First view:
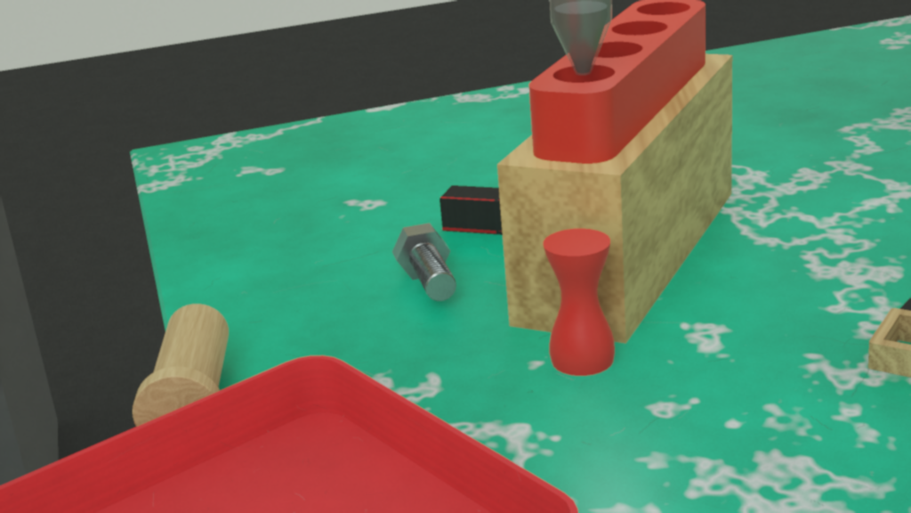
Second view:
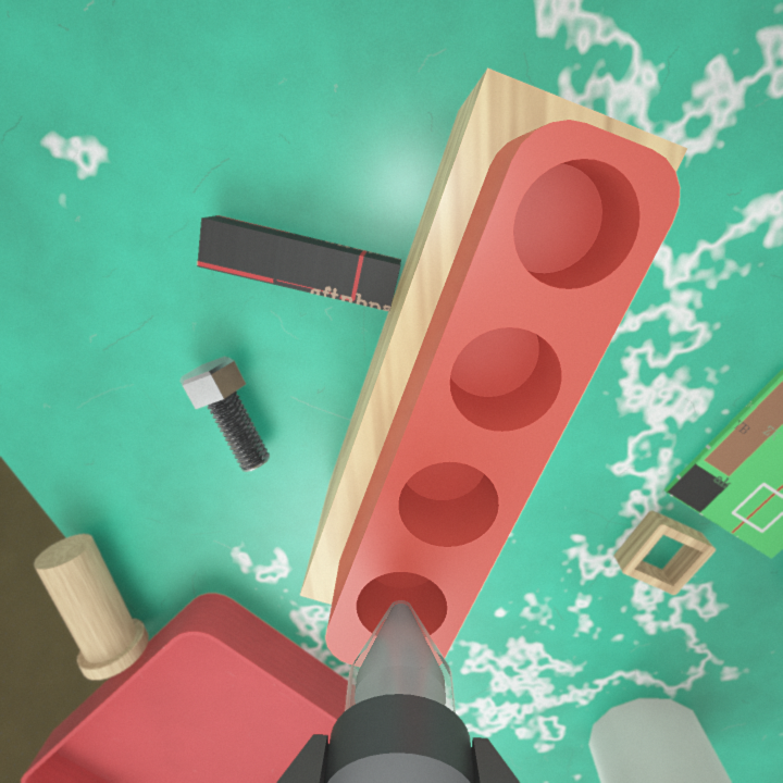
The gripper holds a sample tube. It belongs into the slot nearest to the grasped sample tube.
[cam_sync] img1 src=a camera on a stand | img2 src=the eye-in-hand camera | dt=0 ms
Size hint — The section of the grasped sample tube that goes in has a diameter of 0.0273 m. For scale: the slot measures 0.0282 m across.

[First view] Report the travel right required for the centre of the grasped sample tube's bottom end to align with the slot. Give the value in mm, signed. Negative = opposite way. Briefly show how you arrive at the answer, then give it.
Tip at [583, 73], slot at [583, 73]
Gap along the axis ≈ 0.2 mm
Pushed straight in, it lands at [583, 73]
Its miss has a component of 0.5 px left
Scale that way ≈ 2.22 px/mm
Offset = 0.5 / 2.22 = 0.2 mm
So: 0.2

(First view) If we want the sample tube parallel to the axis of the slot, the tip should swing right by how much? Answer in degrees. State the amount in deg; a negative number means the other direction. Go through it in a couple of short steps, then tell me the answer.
Tip at [583, 73]
30 mm back along its center line: [580, 7]
If it were straight, that would be at [580, 7]
The difference has a component of 0.4 px right
At about 2.27 px/mm, that's 0.4 / 2.27 = 0.2 mm
Its tail end leans asin(0.2 / 30) = 0° that way
So: 0
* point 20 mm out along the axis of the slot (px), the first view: [581, 30]
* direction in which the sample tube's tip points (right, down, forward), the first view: [0.08, 0.91, 0.41]
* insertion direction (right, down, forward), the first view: [0.09, 0.91, 0.41]
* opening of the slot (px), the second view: [401, 608]
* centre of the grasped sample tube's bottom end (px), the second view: [400, 608]
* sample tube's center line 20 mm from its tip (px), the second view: [400, 664]
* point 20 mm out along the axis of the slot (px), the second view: [400, 664]
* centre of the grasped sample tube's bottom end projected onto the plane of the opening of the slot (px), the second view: [400, 608]

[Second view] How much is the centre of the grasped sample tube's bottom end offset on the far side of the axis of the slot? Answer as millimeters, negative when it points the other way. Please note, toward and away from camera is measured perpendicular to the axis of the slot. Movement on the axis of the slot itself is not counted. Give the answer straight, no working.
0.0
